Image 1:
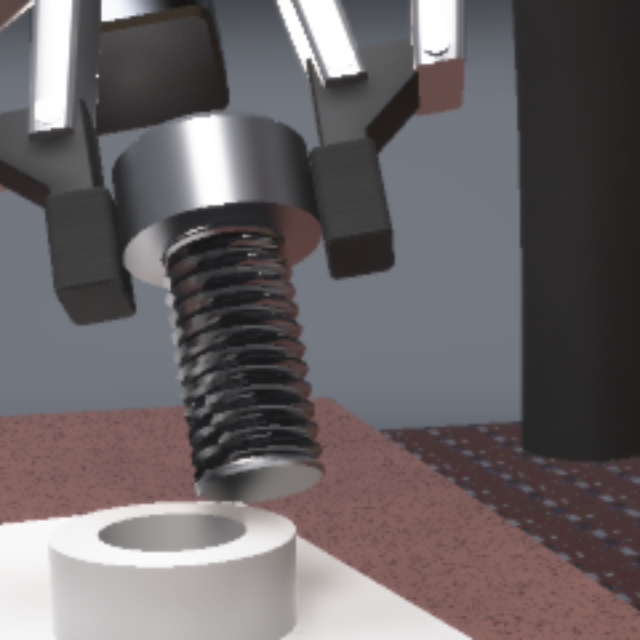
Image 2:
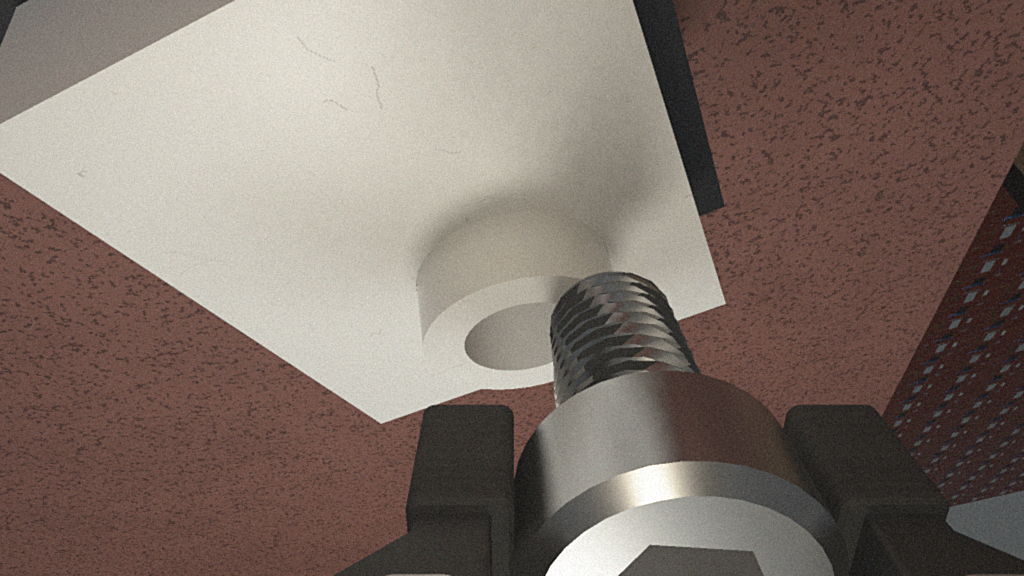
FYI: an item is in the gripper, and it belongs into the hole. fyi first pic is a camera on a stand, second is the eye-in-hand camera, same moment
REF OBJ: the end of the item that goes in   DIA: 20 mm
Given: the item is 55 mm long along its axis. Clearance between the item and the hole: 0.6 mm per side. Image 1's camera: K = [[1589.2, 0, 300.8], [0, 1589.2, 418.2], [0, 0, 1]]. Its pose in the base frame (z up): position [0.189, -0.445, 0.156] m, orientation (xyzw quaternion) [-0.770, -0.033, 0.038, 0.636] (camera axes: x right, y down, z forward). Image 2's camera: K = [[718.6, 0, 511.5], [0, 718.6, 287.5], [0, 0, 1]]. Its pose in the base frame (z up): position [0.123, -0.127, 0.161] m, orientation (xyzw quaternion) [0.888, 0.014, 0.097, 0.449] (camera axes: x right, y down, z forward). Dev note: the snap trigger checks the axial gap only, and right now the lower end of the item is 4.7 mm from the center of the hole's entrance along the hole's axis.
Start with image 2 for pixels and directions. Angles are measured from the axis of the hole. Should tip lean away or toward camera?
toward
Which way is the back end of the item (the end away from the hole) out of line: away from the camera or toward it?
Toward it
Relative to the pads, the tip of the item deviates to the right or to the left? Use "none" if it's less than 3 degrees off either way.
none
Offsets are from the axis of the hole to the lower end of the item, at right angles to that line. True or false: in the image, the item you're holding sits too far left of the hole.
False
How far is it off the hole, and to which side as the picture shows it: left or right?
14.0 mm to the right
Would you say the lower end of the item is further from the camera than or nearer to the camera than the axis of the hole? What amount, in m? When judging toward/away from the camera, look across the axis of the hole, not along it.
0.0058 m nearer
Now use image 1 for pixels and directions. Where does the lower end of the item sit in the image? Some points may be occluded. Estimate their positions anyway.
(261, 484)
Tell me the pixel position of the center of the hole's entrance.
(172, 531)
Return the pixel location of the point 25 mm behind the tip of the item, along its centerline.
(236, 327)
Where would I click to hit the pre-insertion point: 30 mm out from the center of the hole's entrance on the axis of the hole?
(165, 322)
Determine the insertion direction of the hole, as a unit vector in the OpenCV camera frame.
[0.02, 0.98, 0.19]
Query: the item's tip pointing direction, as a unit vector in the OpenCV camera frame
[0.16, 0.94, -0.31]
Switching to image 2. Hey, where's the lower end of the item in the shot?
(610, 324)
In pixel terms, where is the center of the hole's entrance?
(525, 338)
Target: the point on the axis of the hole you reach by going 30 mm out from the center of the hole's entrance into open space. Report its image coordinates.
(561, 510)
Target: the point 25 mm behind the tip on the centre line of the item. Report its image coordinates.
(634, 417)
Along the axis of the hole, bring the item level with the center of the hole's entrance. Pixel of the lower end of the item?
(603, 301)
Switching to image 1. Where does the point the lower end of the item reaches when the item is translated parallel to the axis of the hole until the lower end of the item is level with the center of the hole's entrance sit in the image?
(262, 515)
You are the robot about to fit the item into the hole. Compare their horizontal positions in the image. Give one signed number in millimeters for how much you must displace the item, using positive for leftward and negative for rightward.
+13.1 mm
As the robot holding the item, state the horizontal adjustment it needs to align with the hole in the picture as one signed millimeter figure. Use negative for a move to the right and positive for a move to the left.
+13.1 mm
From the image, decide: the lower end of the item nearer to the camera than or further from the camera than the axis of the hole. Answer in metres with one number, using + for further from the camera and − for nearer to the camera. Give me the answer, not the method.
0.0078
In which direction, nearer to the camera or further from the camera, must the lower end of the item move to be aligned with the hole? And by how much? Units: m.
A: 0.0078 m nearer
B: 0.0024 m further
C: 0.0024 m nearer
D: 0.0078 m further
A
